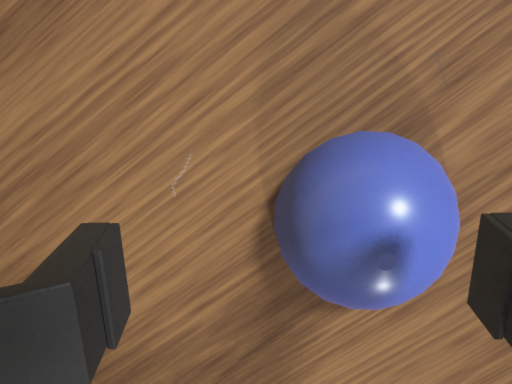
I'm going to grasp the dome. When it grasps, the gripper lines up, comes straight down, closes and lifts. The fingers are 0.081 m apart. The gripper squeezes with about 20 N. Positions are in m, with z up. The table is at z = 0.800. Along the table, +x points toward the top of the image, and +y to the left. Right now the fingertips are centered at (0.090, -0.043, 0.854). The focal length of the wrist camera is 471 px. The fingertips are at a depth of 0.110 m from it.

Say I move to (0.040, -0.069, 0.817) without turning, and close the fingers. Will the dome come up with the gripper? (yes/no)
no

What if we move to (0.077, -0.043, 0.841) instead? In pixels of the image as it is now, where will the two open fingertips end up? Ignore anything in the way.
(141, 288) and (445, 280)

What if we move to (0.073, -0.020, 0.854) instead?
(36, 329) and (366, 321)

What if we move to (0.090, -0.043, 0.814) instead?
(157, 204) and (416, 198)

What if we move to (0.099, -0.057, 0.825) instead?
(197, 187) and (481, 180)

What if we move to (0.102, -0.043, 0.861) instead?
(111, 232) and (497, 222)

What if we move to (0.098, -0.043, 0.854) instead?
(122, 235) and (478, 227)
